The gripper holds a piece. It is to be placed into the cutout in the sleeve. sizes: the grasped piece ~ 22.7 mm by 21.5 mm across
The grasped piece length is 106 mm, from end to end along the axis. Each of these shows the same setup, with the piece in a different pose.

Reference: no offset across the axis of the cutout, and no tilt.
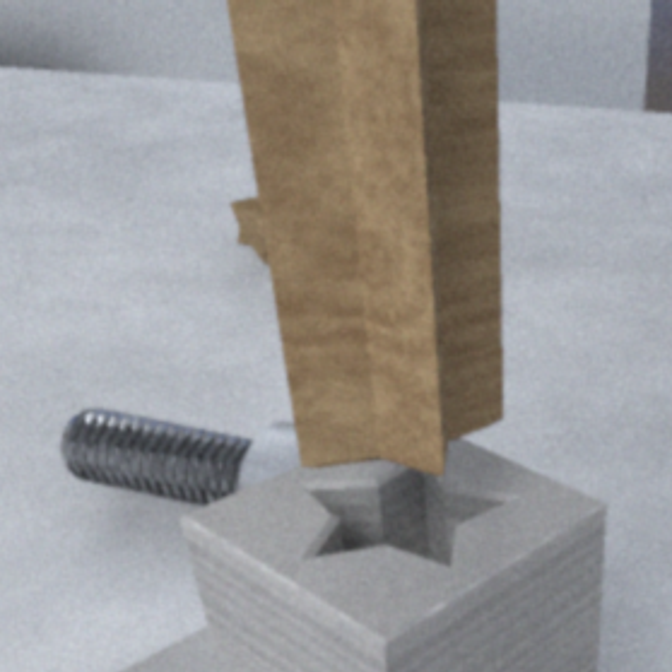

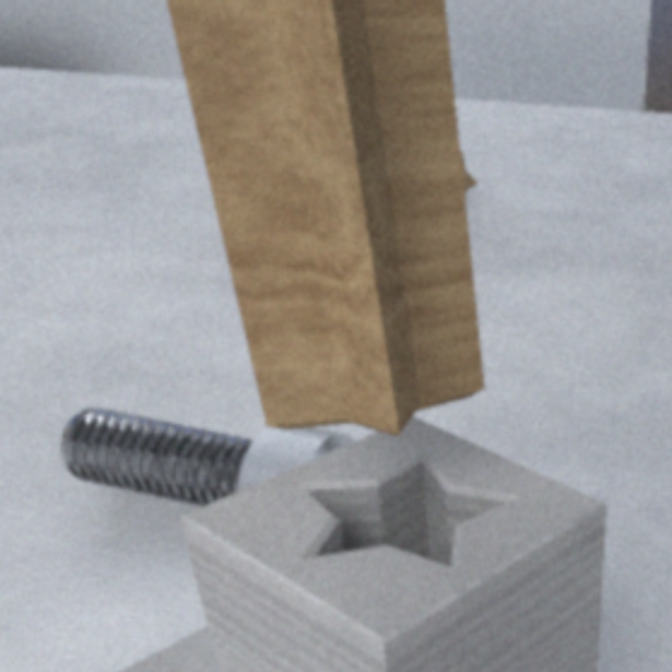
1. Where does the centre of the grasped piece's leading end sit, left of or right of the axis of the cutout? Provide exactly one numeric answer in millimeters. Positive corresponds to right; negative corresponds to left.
-1.8
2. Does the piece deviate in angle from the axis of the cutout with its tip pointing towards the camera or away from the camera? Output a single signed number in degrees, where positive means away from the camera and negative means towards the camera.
-5
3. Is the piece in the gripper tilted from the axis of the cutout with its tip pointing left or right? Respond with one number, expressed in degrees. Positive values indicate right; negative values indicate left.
3
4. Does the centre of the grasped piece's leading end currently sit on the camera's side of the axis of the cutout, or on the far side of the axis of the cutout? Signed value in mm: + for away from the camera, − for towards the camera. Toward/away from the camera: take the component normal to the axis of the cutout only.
2.1

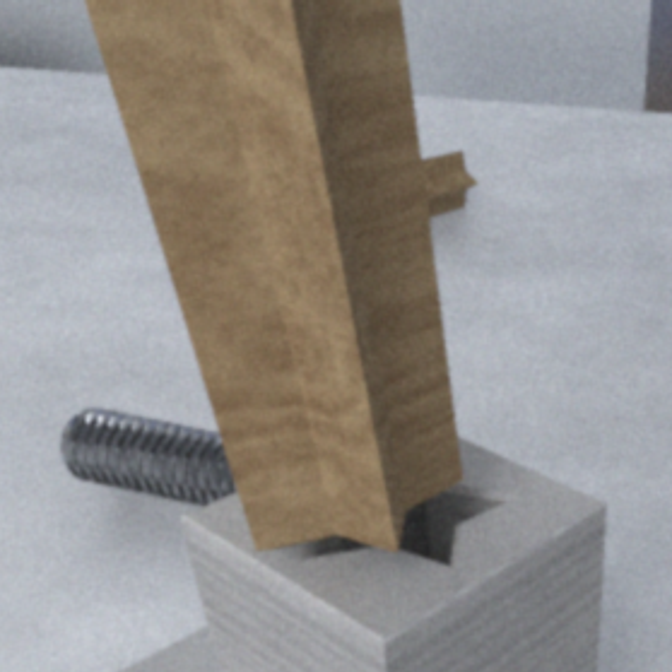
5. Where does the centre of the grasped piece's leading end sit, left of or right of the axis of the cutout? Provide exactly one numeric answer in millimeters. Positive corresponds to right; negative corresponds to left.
-5.0
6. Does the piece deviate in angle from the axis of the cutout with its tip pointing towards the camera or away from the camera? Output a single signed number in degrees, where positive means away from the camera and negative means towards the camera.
2
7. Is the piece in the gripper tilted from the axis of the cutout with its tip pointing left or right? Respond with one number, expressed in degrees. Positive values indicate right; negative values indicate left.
4
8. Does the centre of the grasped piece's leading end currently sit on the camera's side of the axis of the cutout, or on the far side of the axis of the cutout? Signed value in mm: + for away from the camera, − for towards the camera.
-3.7

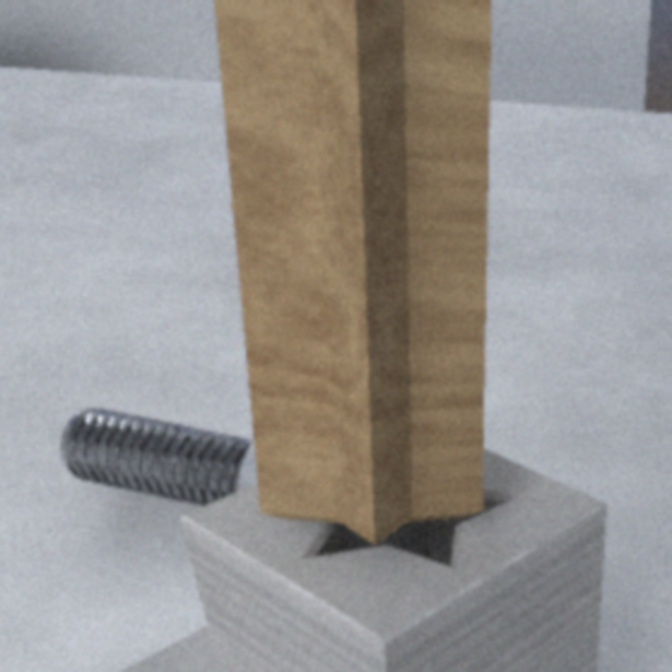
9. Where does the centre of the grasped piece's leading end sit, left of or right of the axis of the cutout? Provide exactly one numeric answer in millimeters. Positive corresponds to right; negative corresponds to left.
-2.8
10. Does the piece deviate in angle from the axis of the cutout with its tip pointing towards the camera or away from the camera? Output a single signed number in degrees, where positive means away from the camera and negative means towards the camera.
-10
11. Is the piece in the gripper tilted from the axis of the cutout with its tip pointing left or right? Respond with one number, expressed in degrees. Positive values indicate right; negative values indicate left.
-4
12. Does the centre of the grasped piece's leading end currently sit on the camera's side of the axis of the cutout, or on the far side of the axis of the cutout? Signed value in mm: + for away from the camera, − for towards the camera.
-2.4

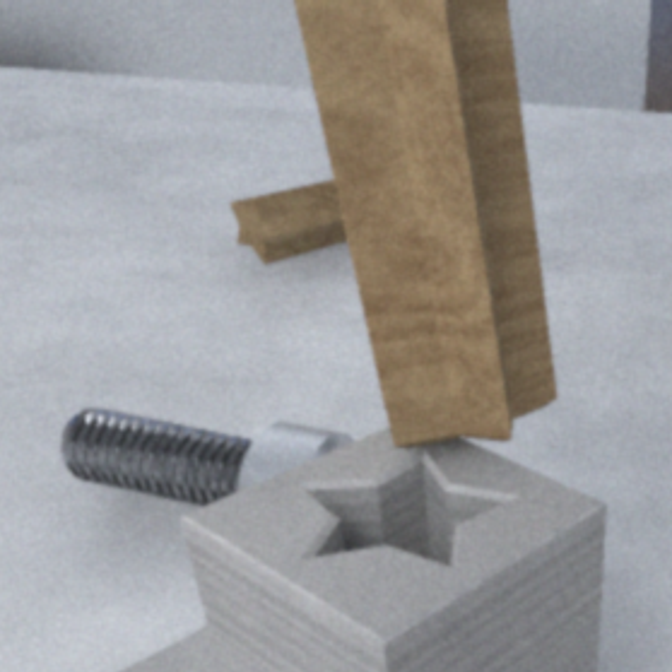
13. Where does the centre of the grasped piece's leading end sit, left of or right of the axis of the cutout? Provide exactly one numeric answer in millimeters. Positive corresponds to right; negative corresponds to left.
8.4
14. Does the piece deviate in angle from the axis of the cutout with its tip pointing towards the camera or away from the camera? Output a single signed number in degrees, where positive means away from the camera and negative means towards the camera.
-8
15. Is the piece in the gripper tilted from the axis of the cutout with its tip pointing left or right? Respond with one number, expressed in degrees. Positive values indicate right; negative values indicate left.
7
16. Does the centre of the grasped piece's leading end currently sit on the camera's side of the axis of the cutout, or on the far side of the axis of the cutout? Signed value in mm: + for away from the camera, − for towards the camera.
16.0

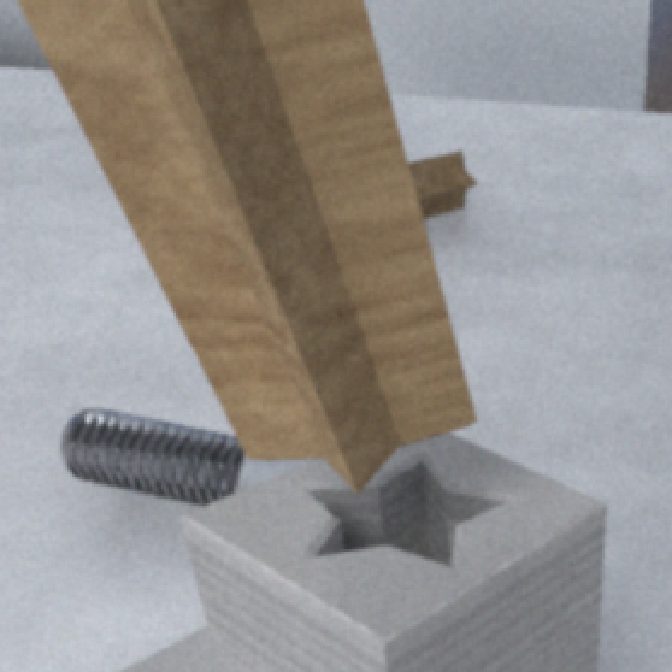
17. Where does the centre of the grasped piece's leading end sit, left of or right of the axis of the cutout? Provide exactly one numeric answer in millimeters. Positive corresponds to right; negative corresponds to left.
-2.6
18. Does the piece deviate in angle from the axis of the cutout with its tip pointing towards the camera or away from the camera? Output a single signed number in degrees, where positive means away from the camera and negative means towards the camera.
7
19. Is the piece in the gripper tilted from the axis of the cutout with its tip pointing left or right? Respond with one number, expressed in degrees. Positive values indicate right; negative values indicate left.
12
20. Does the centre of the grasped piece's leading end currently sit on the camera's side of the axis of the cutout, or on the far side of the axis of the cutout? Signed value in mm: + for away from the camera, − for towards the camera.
-4.4

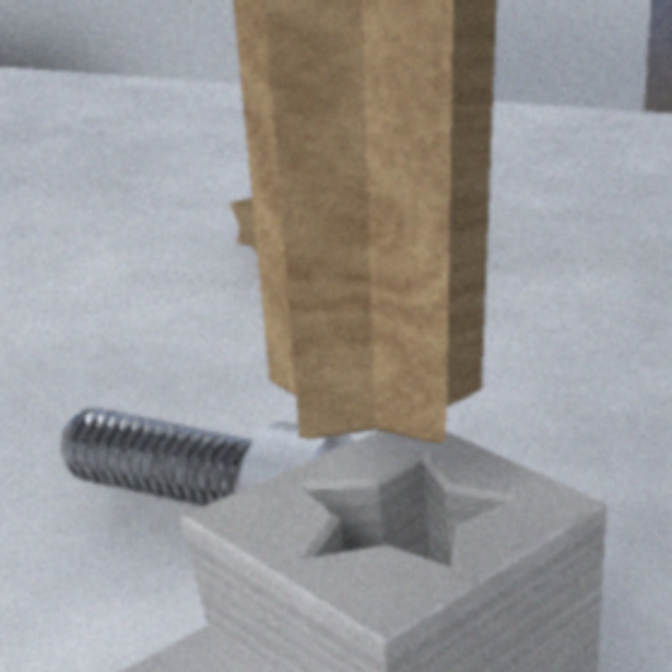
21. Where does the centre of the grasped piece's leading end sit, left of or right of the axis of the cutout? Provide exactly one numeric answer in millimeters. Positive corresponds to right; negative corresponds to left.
-1.5
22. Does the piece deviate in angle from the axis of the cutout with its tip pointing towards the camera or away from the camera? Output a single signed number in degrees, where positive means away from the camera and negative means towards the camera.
-1
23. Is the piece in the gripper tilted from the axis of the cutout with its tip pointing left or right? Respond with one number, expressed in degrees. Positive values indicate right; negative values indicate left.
-4
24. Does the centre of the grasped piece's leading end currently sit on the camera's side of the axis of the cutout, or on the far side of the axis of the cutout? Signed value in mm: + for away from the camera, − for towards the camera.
2.2

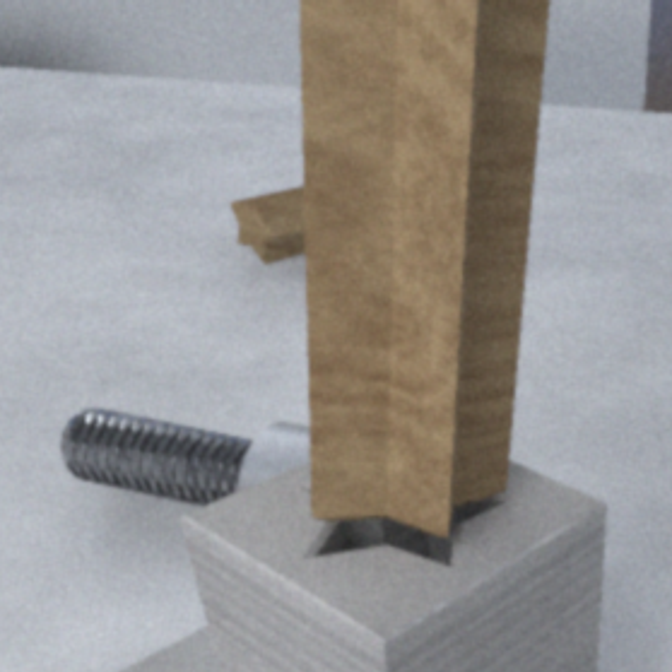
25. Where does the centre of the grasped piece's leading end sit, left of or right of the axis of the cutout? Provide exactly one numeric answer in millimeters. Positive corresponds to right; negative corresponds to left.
0.1
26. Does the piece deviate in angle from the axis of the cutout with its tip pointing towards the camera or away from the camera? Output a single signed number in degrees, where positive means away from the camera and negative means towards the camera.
-5
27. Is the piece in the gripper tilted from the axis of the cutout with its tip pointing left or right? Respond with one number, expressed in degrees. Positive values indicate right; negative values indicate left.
-6
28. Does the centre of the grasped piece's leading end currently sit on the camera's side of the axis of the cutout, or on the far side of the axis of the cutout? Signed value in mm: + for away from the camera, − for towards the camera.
0.1
